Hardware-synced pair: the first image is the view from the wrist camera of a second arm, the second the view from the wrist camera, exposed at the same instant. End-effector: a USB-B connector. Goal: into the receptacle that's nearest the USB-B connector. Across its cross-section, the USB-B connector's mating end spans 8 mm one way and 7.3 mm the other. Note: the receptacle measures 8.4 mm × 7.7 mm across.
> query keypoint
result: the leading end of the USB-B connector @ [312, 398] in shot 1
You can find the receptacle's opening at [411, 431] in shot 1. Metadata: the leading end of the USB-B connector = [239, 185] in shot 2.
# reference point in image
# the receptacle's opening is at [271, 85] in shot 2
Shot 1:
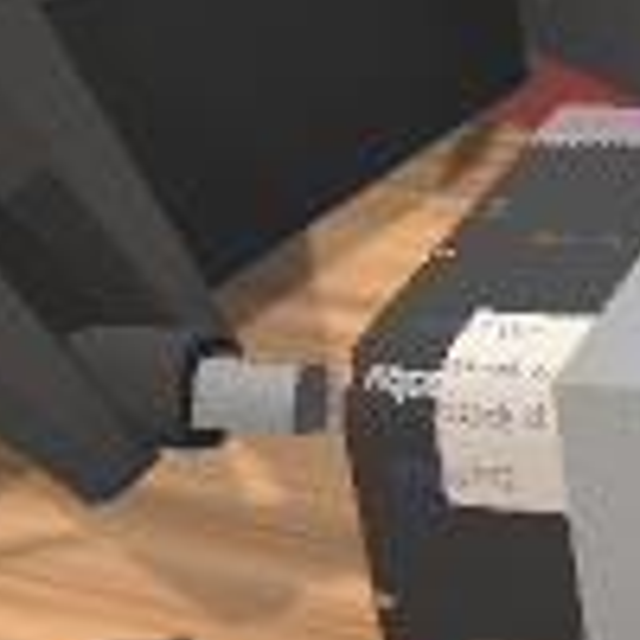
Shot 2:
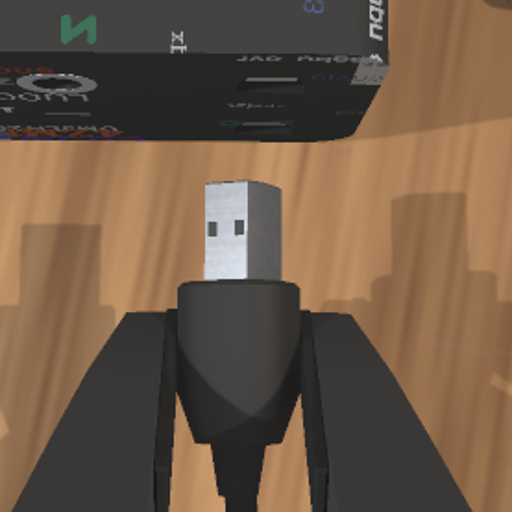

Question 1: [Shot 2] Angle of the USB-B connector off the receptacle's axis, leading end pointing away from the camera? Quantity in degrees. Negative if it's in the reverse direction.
0

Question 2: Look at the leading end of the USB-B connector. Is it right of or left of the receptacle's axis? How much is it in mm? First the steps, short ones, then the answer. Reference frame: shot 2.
Leading end at [239, 185], receptacle at [271, 85]
Gap along the axis ≈ 12.8 mm
Pushed straight in, it lands at [239, 84]
Its miss has a component of 31.5 px left
Scale that way ≈ 8.03 px/mm
Offset = 31.5 / 8.03 = 3.9 mm
Final answer: Left, 3.9 mm

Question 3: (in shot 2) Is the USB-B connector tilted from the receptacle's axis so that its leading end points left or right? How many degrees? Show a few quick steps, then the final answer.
Leading end at [239, 185]
30 mm back along its center line: [238, 436]
If it were straight, that would be at [238, 436]
The difference has a component of 0.0 px right
At about 8.46 px/mm, that's 0.0 / 8.46 = 0.0 mm
Its rear end leans asin(0.0 / 30) = 0° that way
Final answer: 0°

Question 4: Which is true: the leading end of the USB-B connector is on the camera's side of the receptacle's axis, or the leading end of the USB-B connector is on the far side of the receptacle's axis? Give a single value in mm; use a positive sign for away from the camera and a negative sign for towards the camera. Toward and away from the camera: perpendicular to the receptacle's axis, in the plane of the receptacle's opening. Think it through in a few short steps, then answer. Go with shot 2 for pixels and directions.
Shot 2: leading end at [239, 185], receptacle at [271, 85]
Shot 1: leading end at [312, 398], receptacle at [411, 431]
Let g be the gap along the axis, d the offset away from shot 2's camera, and s the offset to the right in shot 2
s ≈ -3.9 mm
In shot 2 it looks 12.2 mm out along the axis: 0.97 g + 0.24 d = 12.2
In shot 1 it looks -2.6 mm across the axis (down is positive): 0.86 d + 0.5 s = -2.6
Solving: g = 12.8 mm, d = -0.8 mm
Final answer: -0.8

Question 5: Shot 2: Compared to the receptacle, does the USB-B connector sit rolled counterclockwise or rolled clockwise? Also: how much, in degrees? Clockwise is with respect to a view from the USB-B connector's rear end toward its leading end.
Counterclockwise, 27°
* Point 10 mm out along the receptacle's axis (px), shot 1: [321, 424]
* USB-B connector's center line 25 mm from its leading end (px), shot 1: [104, 383]
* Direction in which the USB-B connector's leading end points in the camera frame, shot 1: [0.93, 0.06, -0.37]
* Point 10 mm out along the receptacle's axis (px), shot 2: [271, 164]
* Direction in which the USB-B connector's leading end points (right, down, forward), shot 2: [0.01, -0.99, 0.17]
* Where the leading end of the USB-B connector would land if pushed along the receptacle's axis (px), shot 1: [425, 407]

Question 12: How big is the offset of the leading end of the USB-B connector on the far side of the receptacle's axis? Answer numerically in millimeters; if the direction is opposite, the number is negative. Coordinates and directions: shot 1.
3.0

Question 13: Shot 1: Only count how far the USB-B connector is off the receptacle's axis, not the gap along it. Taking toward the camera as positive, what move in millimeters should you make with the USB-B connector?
3.0 mm
